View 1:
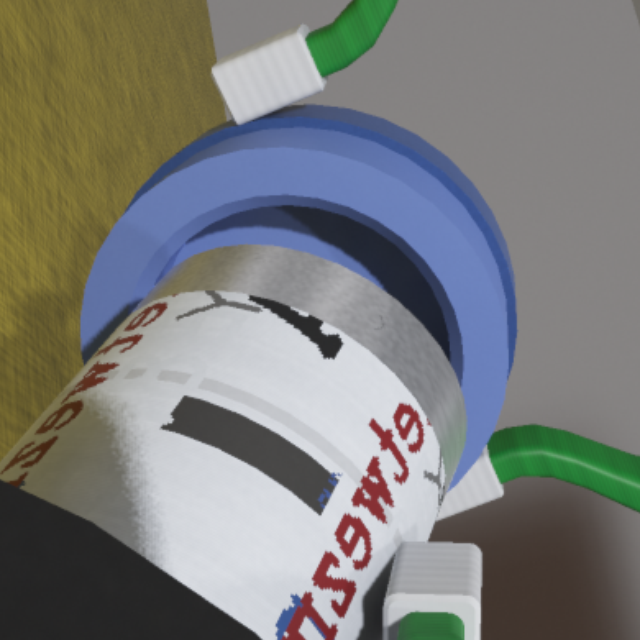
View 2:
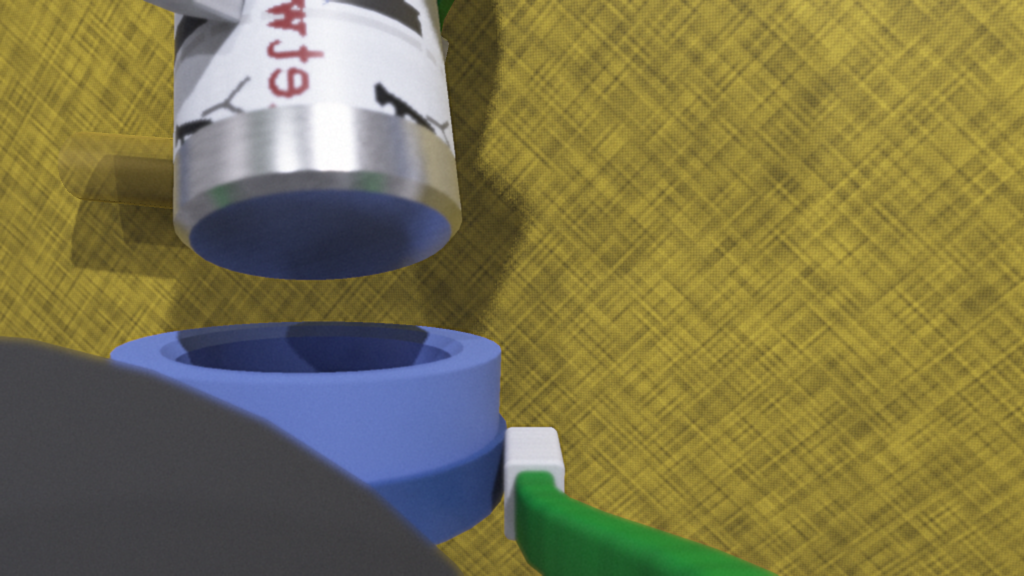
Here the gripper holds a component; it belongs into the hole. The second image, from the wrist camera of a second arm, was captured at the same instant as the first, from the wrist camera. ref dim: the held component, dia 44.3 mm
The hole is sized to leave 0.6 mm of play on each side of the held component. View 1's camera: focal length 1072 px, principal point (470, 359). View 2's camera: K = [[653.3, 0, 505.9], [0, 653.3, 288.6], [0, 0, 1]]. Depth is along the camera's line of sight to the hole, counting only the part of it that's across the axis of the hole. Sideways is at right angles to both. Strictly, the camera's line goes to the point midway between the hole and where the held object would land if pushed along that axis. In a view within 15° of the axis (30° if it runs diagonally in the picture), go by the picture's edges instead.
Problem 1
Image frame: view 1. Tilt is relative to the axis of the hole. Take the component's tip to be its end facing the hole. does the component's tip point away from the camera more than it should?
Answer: no
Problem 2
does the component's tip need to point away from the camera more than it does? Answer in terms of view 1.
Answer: yes
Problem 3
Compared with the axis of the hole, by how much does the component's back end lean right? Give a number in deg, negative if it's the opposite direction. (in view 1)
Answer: -7
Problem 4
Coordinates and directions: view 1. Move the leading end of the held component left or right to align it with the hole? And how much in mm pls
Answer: 2.6 mm left
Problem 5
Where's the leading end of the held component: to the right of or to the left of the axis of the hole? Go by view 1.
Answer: right
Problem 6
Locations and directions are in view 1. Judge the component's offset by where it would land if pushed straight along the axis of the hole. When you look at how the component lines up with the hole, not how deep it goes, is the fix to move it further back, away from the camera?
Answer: Yes
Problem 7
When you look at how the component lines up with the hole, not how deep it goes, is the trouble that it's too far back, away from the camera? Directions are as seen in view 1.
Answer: No
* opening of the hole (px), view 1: (294, 360)
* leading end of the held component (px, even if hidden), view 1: (306, 382)
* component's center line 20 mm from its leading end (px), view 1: (239, 491)
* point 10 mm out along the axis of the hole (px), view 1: (282, 389)
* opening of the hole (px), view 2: (321, 344)
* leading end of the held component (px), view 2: (327, 242)
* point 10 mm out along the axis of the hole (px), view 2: (321, 286)
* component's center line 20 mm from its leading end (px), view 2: (320, 131)
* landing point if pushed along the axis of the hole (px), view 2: (325, 350)
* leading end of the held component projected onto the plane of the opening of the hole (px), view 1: (326, 331)
